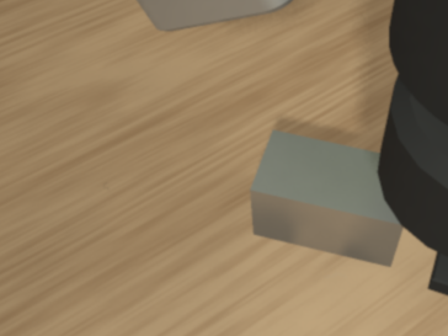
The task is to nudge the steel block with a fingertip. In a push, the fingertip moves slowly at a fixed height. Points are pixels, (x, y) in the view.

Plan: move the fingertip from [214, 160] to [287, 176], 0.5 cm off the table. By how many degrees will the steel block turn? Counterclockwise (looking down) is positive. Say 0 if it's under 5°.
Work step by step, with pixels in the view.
In the view, it goes mostly right.
The center of mass is at [332, 198]. Projected to the push's height, it's at [330, 213].
The push's line passes above the center of mass.
Pushing right, above the center of mass, turns it clockwise.
Answer: -6
